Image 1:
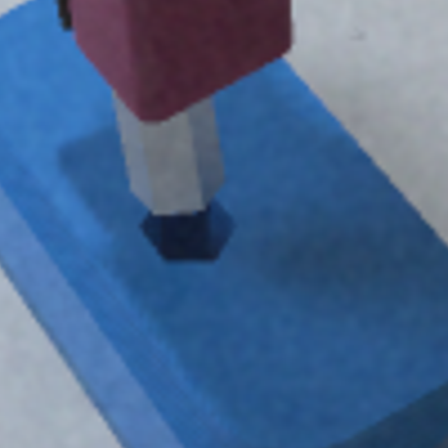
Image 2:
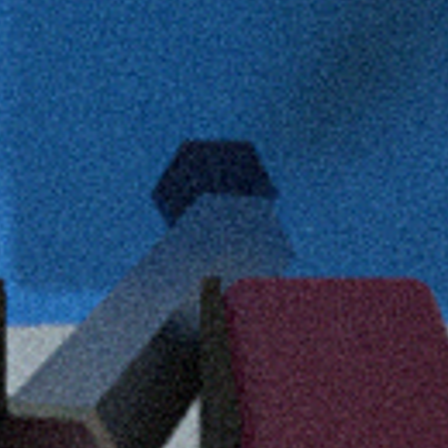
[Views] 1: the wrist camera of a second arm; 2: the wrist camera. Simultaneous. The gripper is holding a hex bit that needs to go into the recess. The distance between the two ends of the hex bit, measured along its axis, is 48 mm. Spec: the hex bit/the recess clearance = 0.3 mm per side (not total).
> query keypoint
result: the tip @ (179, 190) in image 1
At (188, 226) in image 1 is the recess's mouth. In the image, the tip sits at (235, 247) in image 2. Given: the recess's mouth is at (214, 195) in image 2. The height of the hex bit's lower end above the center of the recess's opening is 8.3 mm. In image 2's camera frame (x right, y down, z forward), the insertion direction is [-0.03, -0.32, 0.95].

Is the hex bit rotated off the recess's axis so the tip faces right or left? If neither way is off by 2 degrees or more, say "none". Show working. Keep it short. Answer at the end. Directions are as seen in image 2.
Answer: Tip at (235, 247)
30 mm back along its center line: (131, 375)
If it were straight, that would be at (279, 385)
The difference has a component of 146.2 px left
At about 17.31 px/mm, that's 146.2 / 17.31 = 8.4 mm
Its rear end leans asin(8.4 / 30) = 16° that way, so its tip points right
=> right
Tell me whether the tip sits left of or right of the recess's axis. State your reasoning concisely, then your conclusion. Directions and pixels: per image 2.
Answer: Tip at (235, 247), recess at (214, 195)
Gap along the axis ≈ 8.3 mm
Pushed straight in, it lands at (225, 218)
Its miss has a component of 11.0 px right
Scale that way ≈ 13.59 px/mm
Offset = 11.0 / 13.59 = 0.8 mm
=> right
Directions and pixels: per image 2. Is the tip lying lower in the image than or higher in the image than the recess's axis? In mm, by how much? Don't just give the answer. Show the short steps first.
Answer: Tip at (235, 247), recess at (214, 195)
Gap along the axis ≈ 8.3 mm
Pushed straight in, it lands at (225, 218)
Its miss has a component of 22.5 px down in the image
Scale that way ≈ 13.24 px/mm
Offset = 22.5 / 13.24 = 1.7 mm
=> 1.7 mm lower
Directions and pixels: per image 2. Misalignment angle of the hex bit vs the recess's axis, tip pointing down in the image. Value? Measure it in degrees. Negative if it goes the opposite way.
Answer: 0
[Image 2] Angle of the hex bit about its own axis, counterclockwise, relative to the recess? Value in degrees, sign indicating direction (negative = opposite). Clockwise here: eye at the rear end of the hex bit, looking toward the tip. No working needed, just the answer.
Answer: 0
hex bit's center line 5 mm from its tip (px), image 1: (171, 149)
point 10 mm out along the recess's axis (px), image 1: (189, 166)
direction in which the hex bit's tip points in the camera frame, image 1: [0.19, 0.83, 0.53]
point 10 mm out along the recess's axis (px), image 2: (226, 230)
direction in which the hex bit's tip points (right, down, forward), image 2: [0.25, -0.30, 0.92]
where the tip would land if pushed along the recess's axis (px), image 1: (178, 239)
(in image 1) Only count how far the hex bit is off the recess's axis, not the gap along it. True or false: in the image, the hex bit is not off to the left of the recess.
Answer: False
